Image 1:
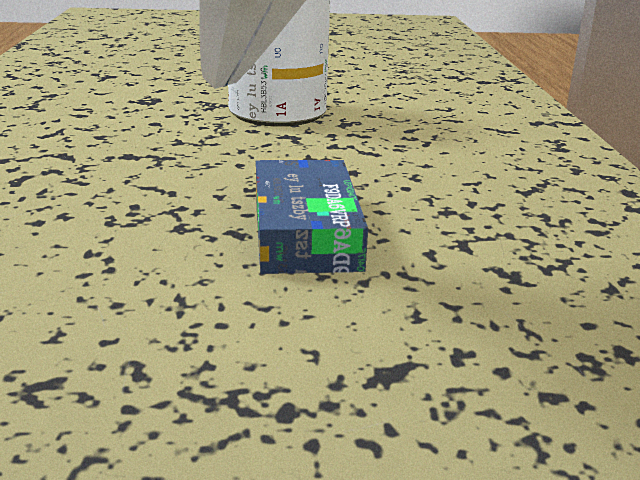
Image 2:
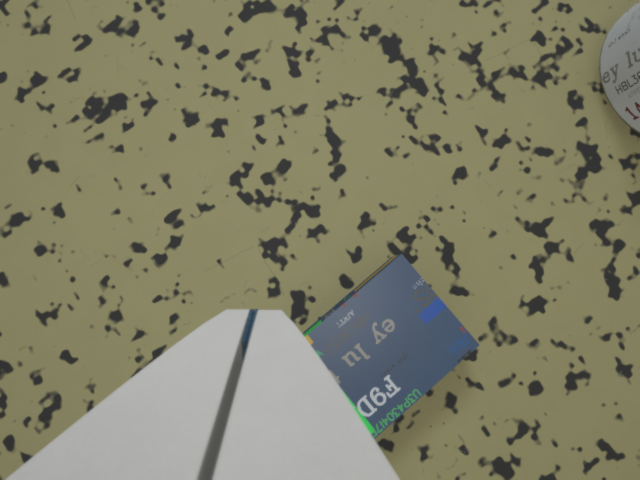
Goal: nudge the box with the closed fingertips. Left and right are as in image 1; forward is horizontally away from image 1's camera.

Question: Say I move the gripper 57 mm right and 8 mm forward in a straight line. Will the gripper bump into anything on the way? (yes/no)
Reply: no
